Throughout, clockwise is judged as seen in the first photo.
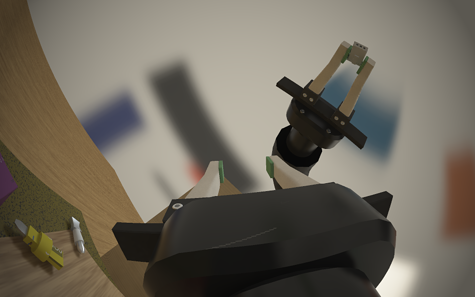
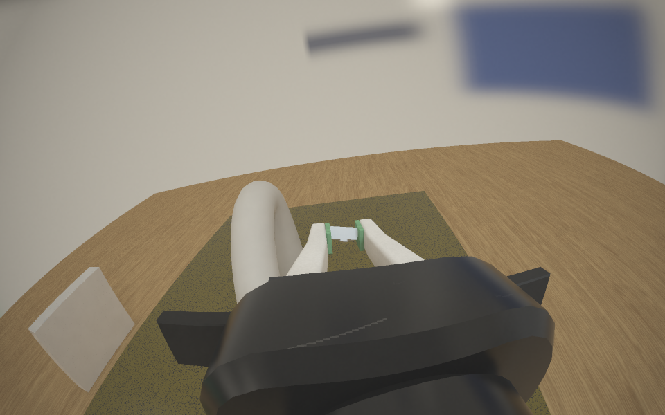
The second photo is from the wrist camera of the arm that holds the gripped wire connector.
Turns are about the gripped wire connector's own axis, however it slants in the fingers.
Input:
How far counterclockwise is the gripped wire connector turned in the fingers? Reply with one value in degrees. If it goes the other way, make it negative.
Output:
9
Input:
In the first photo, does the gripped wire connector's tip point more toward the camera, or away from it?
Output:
Toward
